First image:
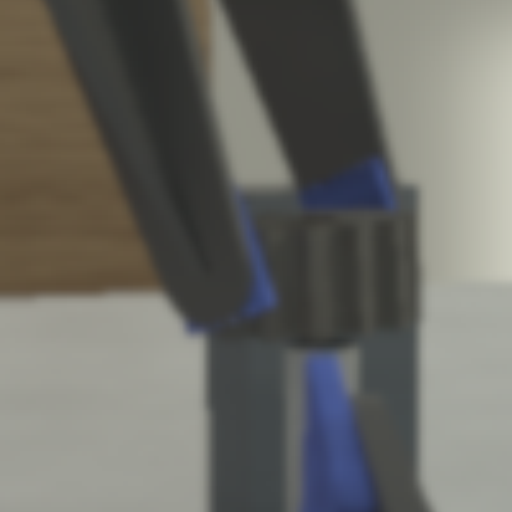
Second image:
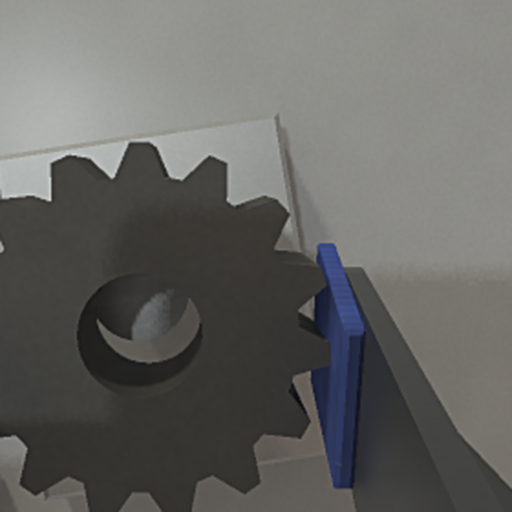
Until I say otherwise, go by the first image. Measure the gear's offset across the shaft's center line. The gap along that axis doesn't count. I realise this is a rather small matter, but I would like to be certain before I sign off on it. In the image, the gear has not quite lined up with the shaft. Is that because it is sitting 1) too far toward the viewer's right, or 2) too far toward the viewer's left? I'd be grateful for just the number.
2
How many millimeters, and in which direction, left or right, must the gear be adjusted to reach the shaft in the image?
2.5 mm, right
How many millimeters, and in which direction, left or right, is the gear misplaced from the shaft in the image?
2.5 mm, left
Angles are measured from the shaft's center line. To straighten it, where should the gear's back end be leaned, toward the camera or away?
It should be leaned toward the camera.
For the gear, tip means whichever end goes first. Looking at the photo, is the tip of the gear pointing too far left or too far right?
It's pointing too far right.
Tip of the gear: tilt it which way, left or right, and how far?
3° to the left
